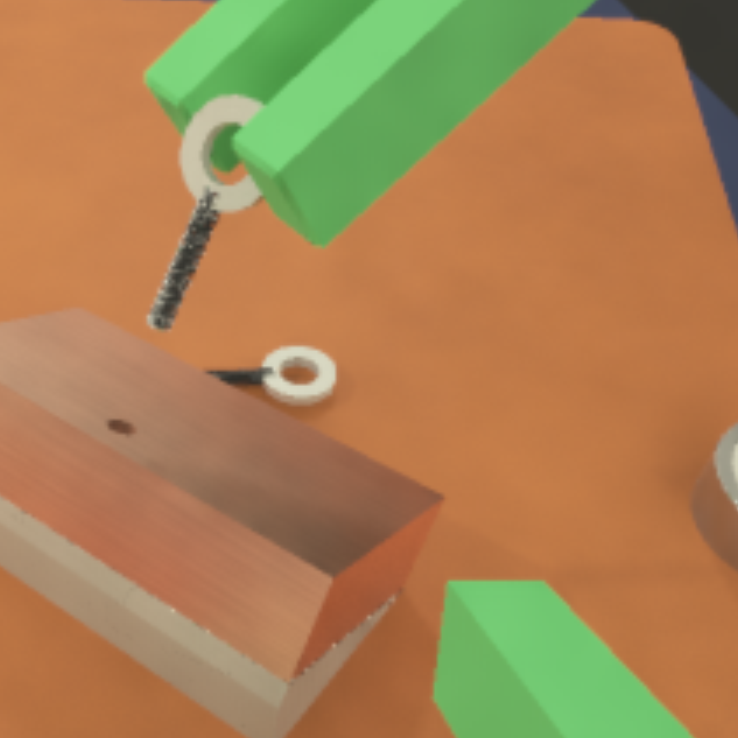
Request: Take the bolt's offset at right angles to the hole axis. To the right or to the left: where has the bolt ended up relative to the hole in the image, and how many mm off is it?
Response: To the right, 1 mm
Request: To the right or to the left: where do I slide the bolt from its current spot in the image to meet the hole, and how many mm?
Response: To the left, 1 mm
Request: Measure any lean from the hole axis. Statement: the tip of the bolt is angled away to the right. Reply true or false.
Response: false
